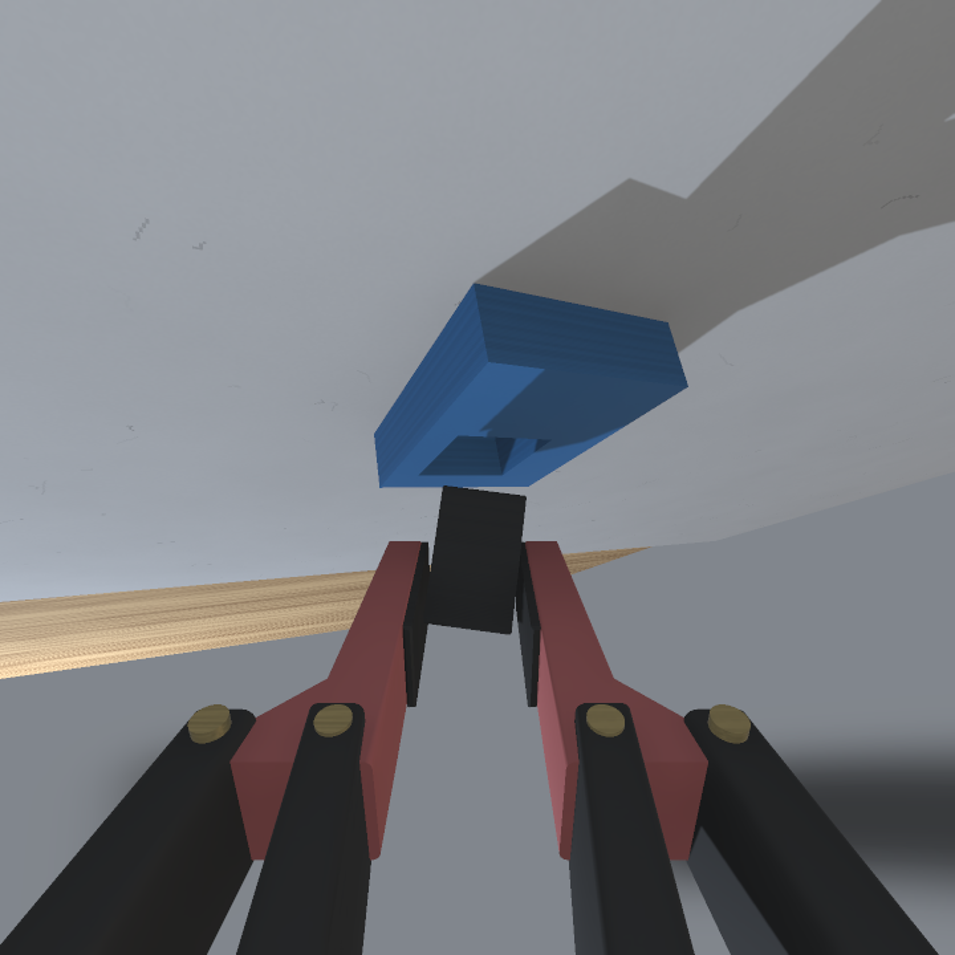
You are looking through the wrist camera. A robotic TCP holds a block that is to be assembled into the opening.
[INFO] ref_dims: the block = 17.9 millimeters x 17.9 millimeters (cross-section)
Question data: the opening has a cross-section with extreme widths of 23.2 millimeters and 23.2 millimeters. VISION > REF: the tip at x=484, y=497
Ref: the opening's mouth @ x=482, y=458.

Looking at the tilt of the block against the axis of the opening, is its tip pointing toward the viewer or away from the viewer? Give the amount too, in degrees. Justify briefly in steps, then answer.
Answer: If it were straight, the block would be seen about 75° from end-on
It's seen about 79° from end-on
Its tail end leans 79 - 75 = 4° away from the viewer, so its tip points toward the viewer
Answer: Toward, 4°

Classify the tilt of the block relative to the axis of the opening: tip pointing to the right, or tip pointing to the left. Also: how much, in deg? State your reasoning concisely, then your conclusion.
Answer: Tip at x=484, y=497
20 mm back along its center line: x=472, y=586
If it were straight, that would be at x=499, y=585
The difference has a component of 26.3 px to the left
At about 4.58 px/mm, that's 26.3 / 4.58 = 5.7 mm
Its tail end leans asin(5.7 / 20) = 17° that way, so its tip points to the right
Answer: Right, 17°

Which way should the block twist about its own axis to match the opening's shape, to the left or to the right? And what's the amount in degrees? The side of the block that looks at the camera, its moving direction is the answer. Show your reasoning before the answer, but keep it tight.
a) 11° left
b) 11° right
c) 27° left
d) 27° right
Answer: Across its tip, its midline runs from x=445, y=493 to x=523, y=502
Matched to the opening, that would run from x=448, y=490 to x=517, y=505
So it's rolled about 27° to the left
Answer: d

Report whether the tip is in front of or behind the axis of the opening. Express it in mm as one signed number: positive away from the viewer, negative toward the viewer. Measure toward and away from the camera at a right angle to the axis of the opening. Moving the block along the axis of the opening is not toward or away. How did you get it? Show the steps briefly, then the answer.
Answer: Tip at x=484, y=497, opening at x=482, y=458
Gap along the axis ≈ 9.0 mm
Pushed straight in, it lands at x=478, y=461
Its miss has a component of 2.3 px away from the viewer
Scale that way ≈ 1.44 px/mm
Offset = 2.3 / 1.44 = 1.6 mm
Answer: 1.6

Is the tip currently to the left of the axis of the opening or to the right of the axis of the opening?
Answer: Left

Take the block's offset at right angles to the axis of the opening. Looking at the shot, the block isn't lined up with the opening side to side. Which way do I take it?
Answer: Right

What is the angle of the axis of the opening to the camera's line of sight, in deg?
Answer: 70°

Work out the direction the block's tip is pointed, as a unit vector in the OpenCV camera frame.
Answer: [0.13, -0.97, 0.22]

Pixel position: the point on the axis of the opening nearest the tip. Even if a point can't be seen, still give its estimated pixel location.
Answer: x=489, y=495

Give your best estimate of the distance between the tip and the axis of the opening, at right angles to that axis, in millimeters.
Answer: 2.0 mm
